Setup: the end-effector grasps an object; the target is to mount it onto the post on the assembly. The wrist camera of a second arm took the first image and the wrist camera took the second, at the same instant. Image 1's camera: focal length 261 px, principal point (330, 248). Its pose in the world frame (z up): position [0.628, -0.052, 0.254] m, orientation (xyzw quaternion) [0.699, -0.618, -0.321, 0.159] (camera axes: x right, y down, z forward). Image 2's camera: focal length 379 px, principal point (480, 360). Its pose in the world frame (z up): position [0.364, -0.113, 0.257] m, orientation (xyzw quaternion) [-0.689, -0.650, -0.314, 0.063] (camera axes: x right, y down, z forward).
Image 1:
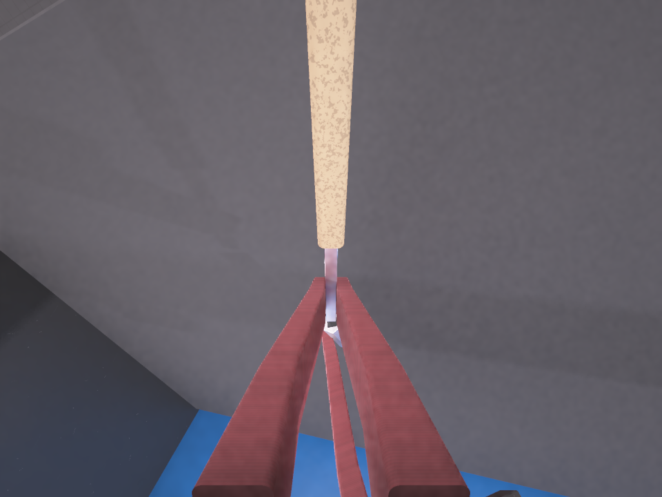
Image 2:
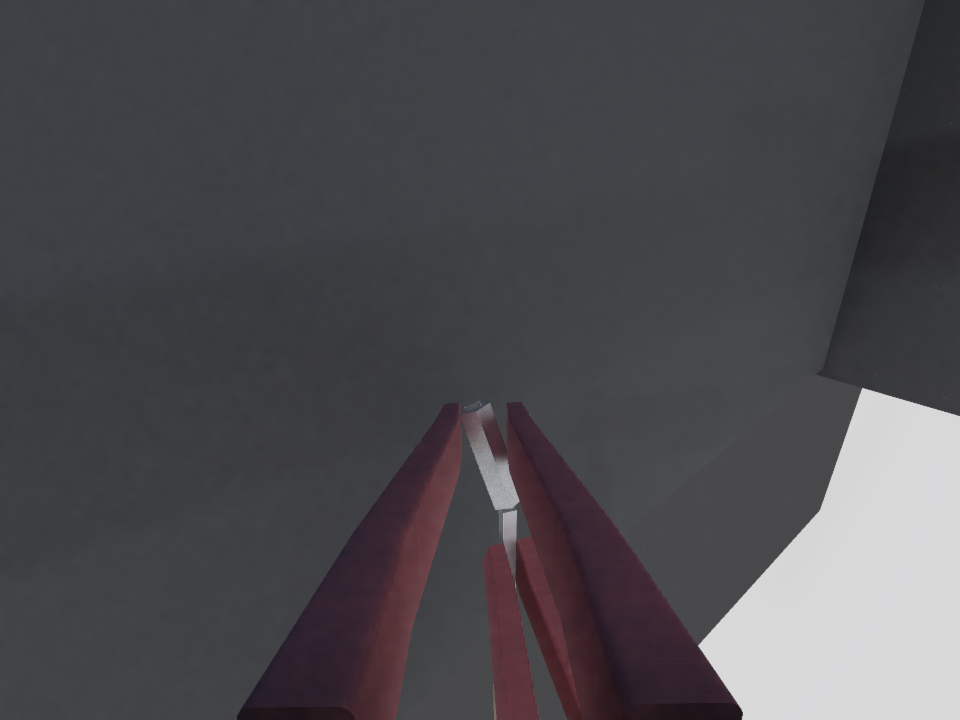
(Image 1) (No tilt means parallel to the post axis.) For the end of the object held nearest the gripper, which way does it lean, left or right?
right

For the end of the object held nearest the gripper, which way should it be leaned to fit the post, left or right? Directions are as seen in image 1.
left

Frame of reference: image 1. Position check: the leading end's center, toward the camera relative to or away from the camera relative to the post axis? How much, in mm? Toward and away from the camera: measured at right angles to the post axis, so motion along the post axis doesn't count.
1 mm toward

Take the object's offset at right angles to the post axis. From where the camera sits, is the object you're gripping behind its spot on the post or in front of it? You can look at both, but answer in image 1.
In front

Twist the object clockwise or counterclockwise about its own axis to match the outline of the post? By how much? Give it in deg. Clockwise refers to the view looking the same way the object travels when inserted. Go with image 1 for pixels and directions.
4.2 deg counterclockwise

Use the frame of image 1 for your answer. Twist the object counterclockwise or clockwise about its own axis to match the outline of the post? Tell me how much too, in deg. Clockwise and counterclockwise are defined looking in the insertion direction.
4.2 deg counterclockwise

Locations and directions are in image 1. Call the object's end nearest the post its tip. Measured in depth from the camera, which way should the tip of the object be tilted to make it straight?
Away from the camera

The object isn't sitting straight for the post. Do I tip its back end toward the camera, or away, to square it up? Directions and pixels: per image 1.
Toward
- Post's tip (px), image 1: (330, 316)
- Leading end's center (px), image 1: (331, 322)
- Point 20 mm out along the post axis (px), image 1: (330, 330)
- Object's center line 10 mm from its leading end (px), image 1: (335, 326)
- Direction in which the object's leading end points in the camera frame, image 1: [-0.29, -0.55, -0.78]
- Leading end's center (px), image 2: (507, 499)
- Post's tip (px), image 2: (507, 507)
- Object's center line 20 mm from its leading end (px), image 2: (492, 458)
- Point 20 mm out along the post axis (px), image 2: (507, 466)
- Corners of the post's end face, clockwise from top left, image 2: (498, 504), (511, 501), (517, 510), (503, 513)
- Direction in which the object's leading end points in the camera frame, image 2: [0.33, 0.92, 0.20]
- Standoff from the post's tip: 5 mm
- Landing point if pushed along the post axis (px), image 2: (507, 509)
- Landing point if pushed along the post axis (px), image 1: (331, 318)

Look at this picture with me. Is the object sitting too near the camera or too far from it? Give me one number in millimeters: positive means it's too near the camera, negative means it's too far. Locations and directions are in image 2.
+1 mm

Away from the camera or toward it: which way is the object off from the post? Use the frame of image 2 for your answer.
toward

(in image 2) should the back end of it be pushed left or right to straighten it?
right

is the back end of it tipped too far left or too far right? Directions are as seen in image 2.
left
